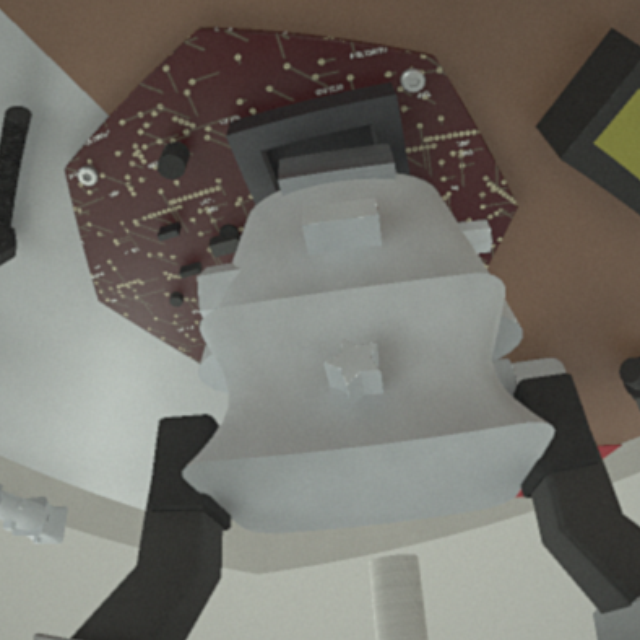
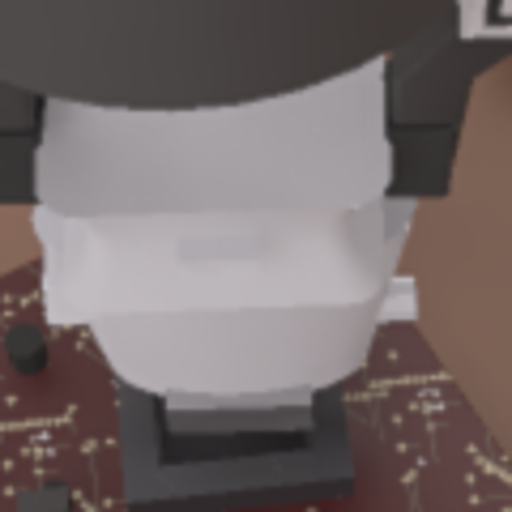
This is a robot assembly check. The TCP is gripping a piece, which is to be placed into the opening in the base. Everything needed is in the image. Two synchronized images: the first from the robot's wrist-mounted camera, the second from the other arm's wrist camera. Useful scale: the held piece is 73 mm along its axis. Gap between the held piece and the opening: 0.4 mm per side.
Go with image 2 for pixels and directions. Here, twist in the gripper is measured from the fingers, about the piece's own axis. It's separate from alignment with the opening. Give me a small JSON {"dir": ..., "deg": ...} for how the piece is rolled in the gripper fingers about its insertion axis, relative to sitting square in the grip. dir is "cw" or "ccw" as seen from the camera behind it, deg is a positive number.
{"dir": "ccw", "deg": 2}

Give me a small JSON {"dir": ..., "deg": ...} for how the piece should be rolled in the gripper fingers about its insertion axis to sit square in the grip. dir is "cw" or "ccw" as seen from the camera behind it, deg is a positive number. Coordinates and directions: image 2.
{"dir": "cw", "deg": 2}

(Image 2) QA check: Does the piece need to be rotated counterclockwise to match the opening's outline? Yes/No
Yes

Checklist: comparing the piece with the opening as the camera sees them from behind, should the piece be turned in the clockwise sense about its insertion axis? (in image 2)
No

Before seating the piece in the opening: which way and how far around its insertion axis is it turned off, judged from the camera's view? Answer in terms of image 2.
clockwise 5°

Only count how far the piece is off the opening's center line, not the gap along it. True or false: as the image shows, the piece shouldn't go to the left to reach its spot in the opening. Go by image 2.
False
